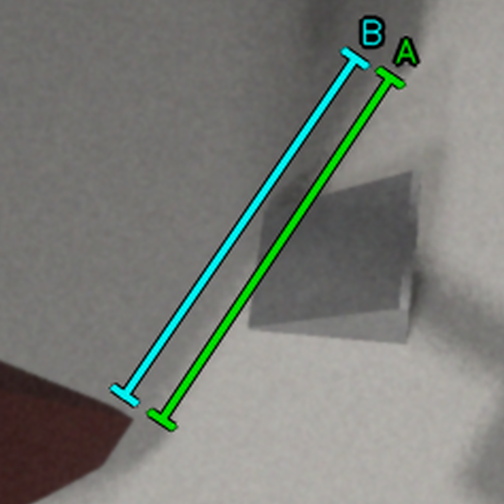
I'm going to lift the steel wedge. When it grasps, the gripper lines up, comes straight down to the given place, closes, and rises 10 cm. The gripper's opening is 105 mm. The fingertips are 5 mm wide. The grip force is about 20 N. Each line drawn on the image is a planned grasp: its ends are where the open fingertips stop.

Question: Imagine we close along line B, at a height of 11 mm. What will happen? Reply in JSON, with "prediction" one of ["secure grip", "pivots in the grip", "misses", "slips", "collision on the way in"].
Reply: {"prediction": "misses"}
